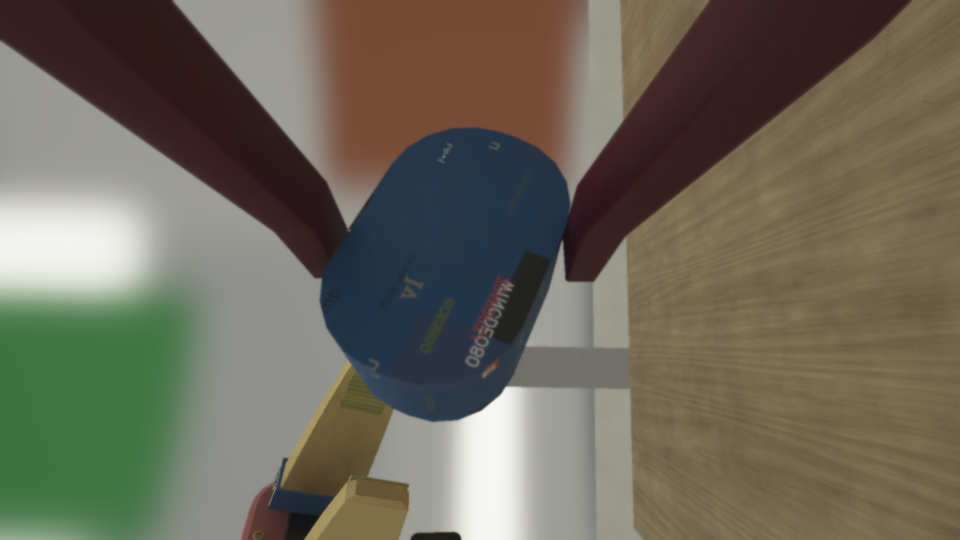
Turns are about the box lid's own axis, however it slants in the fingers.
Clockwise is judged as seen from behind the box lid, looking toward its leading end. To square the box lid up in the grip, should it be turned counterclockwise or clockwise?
counterclockwise
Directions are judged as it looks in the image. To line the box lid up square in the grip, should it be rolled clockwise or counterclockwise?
counterclockwise
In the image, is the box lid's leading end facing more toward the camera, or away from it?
away
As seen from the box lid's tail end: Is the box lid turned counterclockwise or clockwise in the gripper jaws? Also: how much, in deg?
22.9° clockwise
